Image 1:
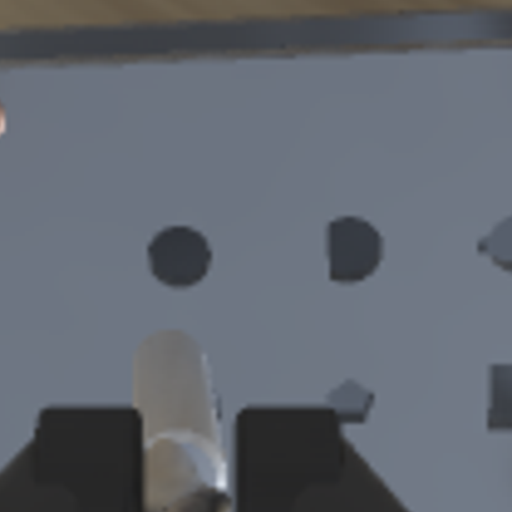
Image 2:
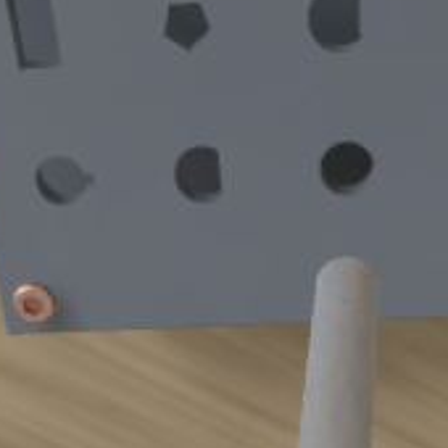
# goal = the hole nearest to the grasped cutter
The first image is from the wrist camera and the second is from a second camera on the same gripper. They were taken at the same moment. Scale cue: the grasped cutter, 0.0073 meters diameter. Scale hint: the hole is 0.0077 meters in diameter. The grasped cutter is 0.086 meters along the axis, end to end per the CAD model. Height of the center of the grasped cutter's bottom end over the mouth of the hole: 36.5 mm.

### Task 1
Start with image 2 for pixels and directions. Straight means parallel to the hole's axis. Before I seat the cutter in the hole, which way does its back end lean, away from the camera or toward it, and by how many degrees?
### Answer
Away from the camera, by 8 degrees.

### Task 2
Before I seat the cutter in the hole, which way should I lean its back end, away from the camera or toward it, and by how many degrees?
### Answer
Toward the camera, by 8 degrees.

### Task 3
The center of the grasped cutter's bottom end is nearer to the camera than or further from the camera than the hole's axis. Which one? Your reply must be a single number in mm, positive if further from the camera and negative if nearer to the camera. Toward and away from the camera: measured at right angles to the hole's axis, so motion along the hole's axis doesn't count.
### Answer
1

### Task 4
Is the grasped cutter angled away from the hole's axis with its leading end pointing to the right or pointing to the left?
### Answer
right

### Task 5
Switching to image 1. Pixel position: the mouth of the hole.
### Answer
(179,257)

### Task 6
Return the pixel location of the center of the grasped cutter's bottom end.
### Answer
(169,363)

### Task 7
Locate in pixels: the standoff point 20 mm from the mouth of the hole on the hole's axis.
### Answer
(174,313)

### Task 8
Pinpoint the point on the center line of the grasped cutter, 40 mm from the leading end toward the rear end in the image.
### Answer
(179,483)

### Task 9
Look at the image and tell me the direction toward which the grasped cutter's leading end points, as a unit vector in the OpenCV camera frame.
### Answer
[-0.05, -0.29, 0.95]

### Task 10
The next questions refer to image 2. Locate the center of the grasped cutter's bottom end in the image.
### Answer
(348,281)

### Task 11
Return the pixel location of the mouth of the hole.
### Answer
(347,169)

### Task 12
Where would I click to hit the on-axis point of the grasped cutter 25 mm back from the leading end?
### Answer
(337,413)

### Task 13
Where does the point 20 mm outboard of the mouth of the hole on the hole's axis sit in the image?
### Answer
(347,223)

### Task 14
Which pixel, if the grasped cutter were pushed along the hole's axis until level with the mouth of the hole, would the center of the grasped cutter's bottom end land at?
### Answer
(347,173)

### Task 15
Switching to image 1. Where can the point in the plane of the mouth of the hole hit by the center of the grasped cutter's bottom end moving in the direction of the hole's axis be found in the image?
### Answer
(179,252)

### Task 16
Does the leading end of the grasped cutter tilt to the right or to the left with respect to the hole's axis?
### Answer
left

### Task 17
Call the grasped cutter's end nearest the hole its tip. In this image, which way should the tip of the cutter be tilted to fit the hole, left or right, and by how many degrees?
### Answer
Right, 2 degrees
